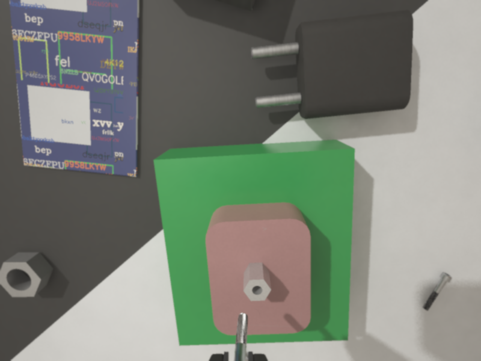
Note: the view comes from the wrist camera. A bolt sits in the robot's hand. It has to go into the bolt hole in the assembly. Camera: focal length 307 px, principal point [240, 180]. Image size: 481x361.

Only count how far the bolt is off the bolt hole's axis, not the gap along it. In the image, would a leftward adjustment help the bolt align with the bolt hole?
No
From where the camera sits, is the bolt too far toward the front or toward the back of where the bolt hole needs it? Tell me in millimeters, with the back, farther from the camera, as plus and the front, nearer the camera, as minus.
+1 mm
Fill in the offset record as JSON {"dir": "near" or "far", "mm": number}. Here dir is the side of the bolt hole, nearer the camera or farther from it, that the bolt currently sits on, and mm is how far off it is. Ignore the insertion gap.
{"dir": "far", "mm": 1}
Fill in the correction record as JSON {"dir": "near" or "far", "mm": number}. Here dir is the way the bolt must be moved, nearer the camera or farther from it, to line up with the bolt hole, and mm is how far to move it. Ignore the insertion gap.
{"dir": "near", "mm": 1}
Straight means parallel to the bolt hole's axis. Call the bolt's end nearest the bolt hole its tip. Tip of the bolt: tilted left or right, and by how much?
Right by 2°
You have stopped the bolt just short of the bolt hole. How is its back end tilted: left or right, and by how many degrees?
Left, 2°
